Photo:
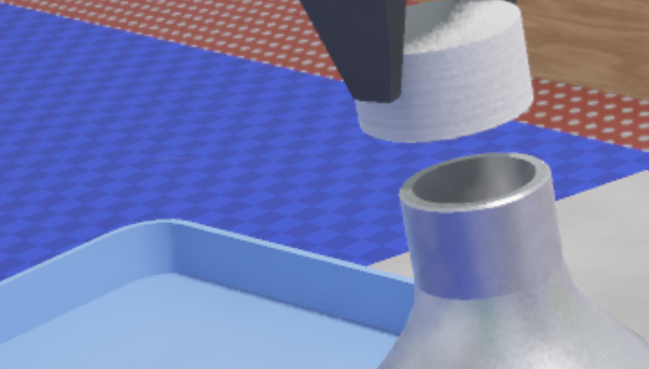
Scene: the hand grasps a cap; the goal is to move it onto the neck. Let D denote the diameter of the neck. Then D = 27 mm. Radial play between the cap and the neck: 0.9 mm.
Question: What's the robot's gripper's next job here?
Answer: Shift the cap 2.8 mm to the right and 13.4 mm toward the viewer. Then slide it straight on.
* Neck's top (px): (474, 179)
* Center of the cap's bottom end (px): (446, 111)
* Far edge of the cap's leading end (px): (442, 85)
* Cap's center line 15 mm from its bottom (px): (433, 31)
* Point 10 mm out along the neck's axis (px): (465, 126)
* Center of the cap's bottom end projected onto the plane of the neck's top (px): (454, 156)
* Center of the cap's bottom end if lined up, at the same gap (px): (466, 132)
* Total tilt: 0°
